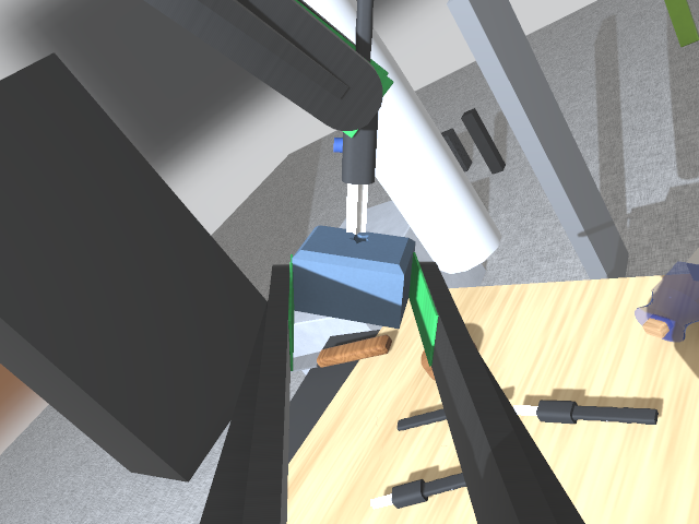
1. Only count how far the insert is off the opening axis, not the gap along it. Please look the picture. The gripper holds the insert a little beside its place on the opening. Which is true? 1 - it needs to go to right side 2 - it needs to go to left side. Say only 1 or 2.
1
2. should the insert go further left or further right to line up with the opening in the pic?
further right
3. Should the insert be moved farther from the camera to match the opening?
Yes
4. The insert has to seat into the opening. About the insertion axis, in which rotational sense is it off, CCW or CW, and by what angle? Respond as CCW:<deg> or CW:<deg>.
CCW:15
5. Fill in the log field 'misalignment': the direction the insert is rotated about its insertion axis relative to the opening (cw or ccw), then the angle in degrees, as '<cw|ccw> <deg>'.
ccw 15
